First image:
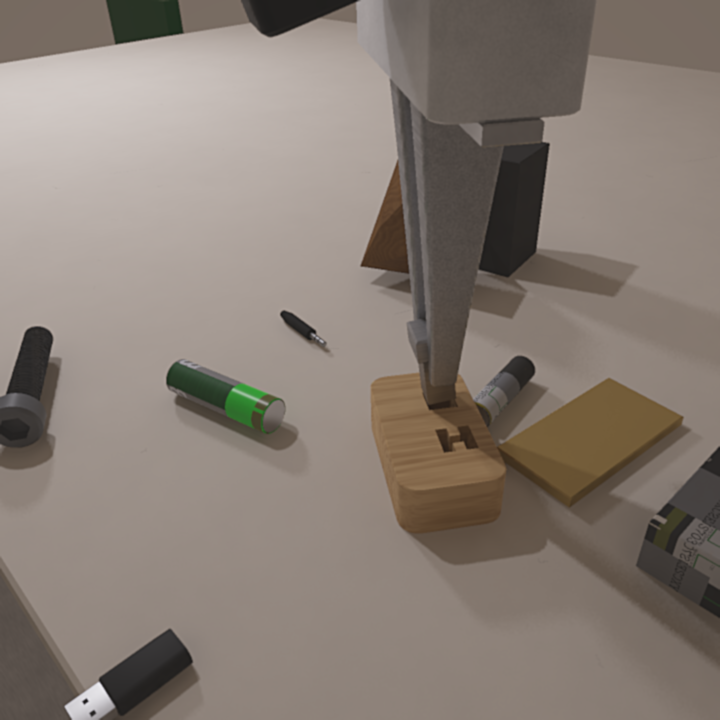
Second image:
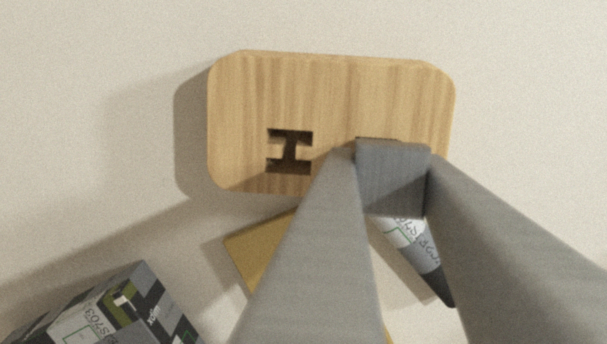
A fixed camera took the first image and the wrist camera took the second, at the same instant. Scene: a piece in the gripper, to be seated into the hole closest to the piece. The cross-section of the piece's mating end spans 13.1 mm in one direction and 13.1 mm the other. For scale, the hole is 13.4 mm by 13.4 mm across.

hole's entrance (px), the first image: (439, 399)
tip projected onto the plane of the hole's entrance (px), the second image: (377, 156)
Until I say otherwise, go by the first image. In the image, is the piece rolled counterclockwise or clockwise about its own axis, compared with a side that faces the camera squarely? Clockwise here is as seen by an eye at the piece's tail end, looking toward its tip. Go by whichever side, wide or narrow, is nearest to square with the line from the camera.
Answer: counterclockwise
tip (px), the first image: (438, 393)
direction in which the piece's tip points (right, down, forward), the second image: [0.05, -0.18, 0.98]
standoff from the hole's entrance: 3.0 mm
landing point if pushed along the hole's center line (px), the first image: (438, 398)
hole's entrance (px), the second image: (374, 158)
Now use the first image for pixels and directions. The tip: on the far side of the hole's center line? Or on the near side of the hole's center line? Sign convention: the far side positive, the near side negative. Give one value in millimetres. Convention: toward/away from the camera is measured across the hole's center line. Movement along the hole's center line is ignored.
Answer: 0.8
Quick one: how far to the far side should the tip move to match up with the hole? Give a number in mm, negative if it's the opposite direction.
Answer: -0.8
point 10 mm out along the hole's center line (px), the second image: (376, 167)
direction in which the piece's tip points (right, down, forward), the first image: [0.15, 0.80, 0.57]
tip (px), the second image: (378, 159)
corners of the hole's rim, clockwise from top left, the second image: (355, 136), (397, 139), (393, 179), (351, 176)
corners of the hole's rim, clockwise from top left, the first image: (422, 392), (450, 389), (458, 406), (429, 410)
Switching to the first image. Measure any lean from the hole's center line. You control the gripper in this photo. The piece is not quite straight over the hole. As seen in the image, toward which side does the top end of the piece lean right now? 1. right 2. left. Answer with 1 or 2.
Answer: 2
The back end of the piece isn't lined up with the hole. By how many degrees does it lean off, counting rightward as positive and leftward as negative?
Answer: -7°
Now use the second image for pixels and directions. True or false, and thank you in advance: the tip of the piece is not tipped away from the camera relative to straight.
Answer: False
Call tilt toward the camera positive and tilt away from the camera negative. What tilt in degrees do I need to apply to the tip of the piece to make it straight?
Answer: +6°
